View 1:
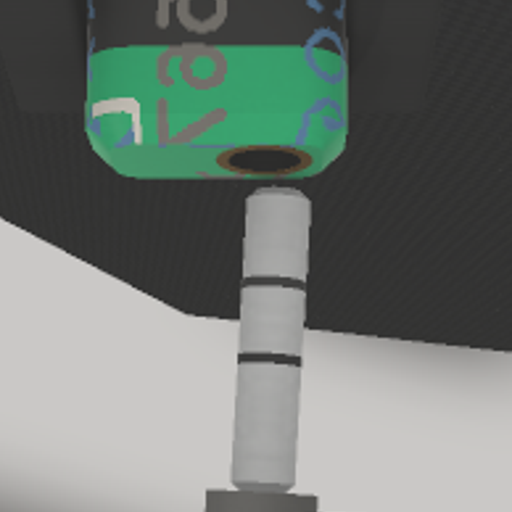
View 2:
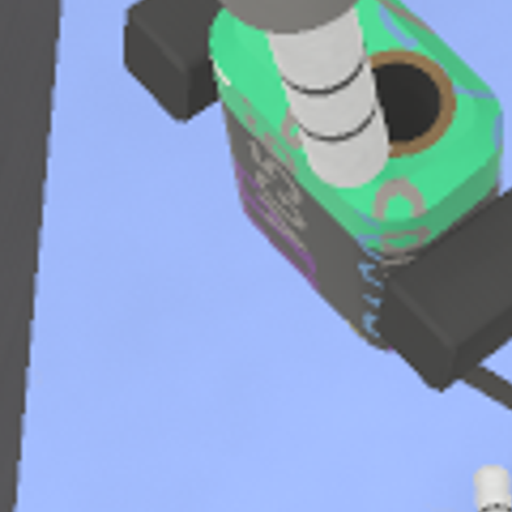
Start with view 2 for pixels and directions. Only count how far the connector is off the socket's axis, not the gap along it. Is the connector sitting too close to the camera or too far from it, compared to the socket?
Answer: Too close
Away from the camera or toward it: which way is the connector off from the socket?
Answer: toward
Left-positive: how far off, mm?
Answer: 3.8 mm
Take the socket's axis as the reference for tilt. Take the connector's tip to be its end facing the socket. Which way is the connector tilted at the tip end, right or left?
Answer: Right
